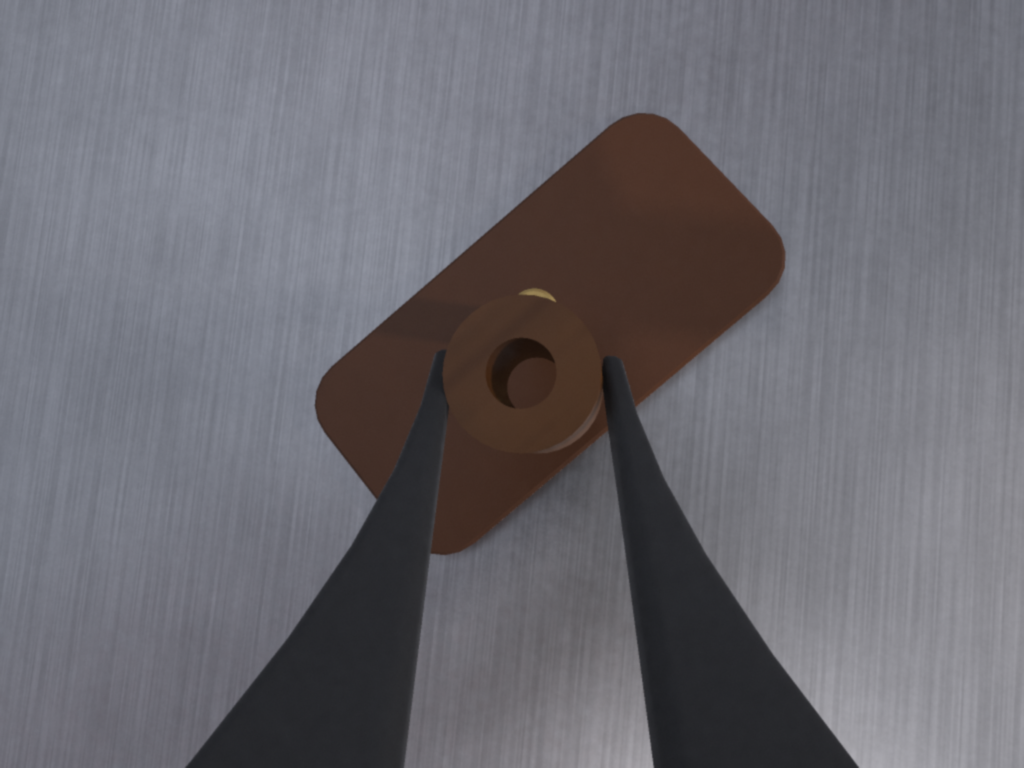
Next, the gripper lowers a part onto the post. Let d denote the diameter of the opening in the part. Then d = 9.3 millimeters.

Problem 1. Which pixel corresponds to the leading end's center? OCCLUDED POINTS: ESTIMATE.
(536, 387)
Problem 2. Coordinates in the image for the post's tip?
(533, 312)
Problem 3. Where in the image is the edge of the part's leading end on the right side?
(603, 386)
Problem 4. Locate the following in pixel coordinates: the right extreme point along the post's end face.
(554, 311)
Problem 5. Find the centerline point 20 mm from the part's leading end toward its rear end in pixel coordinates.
(520, 373)
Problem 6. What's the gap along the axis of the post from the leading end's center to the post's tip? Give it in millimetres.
Unclear when looking along the axis: about 1 to 14 mm. A look from the side would help.
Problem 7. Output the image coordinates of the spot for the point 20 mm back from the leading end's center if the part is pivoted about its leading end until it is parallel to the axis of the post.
(520, 373)
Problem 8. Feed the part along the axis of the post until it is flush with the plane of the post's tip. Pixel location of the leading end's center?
(539, 389)
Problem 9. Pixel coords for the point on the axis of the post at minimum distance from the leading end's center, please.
(530, 308)
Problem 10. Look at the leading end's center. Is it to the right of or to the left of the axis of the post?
Right
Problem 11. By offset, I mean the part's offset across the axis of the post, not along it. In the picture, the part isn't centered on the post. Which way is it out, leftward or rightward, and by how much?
Rightward, 1 mm
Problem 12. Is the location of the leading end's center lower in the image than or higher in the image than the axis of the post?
Lower
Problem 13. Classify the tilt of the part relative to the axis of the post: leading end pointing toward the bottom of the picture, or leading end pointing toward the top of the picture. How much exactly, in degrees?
0°
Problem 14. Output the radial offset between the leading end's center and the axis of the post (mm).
13 mm
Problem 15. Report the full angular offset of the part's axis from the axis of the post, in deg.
0°
